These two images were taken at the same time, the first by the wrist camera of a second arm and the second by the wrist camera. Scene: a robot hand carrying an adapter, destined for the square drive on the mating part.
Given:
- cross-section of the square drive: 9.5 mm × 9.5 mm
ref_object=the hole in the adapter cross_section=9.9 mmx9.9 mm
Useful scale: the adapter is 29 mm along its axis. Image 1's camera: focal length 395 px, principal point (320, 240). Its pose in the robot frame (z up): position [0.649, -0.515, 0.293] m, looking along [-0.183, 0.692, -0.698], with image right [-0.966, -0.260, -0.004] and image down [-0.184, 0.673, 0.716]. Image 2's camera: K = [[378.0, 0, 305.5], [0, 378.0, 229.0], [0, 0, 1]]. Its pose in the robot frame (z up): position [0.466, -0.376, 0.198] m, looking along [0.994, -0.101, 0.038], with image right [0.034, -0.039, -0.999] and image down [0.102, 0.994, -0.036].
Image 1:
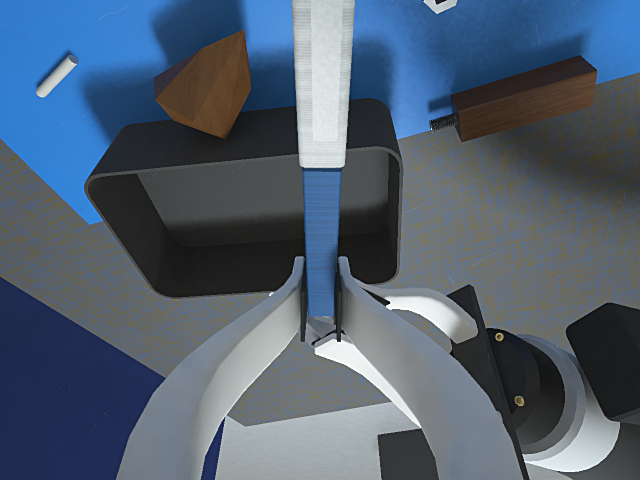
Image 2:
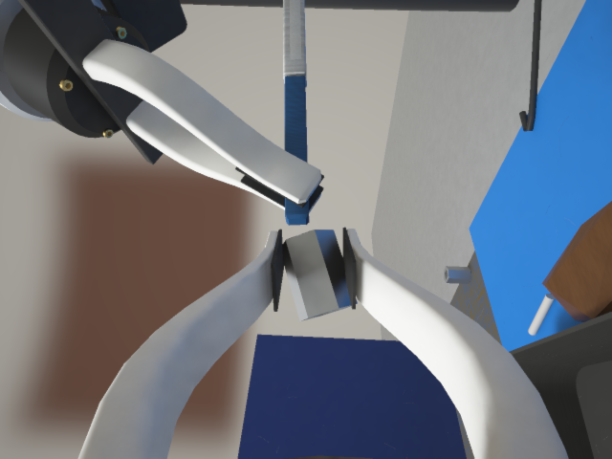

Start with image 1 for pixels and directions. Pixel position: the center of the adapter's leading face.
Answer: (328, 310)
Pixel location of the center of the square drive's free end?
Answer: (321, 307)
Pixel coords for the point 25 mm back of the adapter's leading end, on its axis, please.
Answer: (322, 324)
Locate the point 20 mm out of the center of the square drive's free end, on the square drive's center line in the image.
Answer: (320, 331)
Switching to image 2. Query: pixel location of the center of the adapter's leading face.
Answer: (306, 238)
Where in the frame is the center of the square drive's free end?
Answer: (297, 221)
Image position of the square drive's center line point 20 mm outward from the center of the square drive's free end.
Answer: (298, 270)
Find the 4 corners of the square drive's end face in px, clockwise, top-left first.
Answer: (286, 218), (306, 217), (307, 225), (288, 225)
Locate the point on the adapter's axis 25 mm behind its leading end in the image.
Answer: (325, 301)
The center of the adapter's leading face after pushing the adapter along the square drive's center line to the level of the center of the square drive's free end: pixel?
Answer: (305, 218)
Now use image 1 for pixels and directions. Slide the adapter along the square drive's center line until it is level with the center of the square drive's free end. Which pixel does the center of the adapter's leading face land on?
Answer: (329, 299)
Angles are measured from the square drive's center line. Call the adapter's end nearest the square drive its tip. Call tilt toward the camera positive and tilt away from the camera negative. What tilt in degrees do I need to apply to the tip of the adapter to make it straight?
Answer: -14.9°
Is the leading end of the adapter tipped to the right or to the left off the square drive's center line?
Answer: Right
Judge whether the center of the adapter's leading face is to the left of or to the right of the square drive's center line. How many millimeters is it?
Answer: Right, 3.0 mm
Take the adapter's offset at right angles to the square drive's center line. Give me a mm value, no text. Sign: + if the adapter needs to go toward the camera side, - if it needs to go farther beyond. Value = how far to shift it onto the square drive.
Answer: 3.5
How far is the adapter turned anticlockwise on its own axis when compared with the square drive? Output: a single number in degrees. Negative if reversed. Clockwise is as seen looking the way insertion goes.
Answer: 13.5
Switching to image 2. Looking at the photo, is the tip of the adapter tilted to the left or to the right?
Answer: To the left.
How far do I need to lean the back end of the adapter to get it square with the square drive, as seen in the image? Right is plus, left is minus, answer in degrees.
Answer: -15.1°
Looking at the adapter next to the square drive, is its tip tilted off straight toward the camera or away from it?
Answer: Its tip is tilted off toward the camera.
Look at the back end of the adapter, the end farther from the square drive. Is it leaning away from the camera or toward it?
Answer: Away
